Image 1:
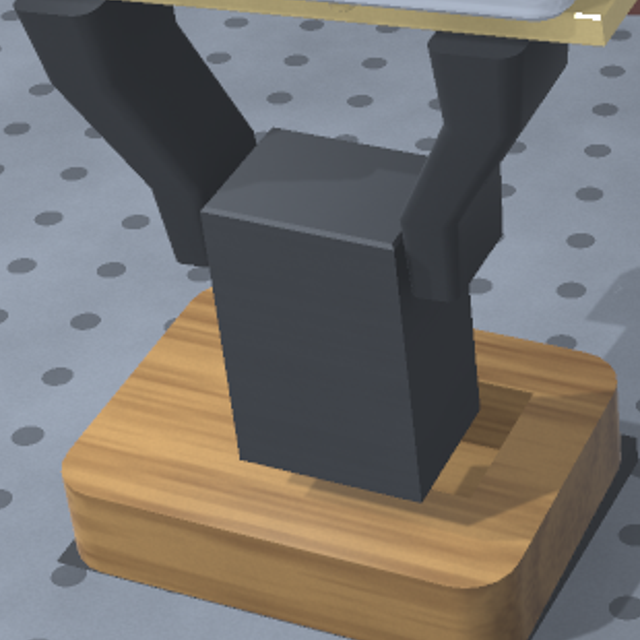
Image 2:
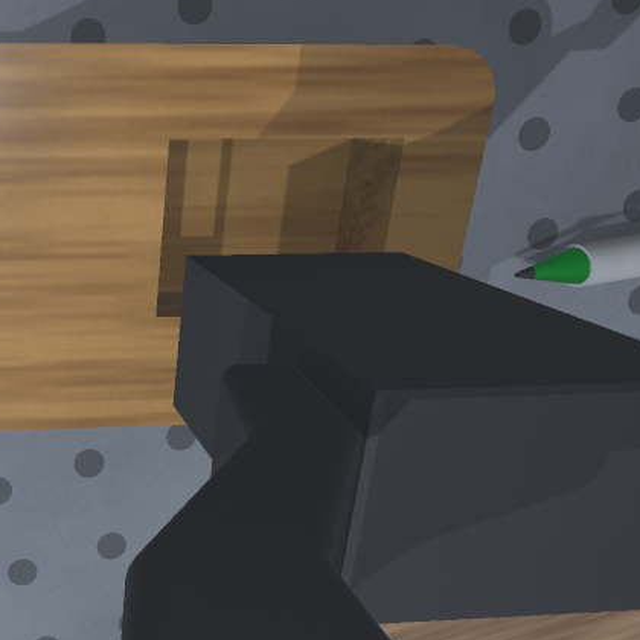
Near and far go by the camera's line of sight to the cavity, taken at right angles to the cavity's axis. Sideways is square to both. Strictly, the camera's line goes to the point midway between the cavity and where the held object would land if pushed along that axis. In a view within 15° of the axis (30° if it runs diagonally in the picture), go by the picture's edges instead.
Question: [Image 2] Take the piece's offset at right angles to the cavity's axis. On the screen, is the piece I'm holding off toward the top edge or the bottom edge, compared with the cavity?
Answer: bottom
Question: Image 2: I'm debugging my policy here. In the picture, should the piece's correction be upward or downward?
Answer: Upward
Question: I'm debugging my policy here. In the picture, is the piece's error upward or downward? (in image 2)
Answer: Downward
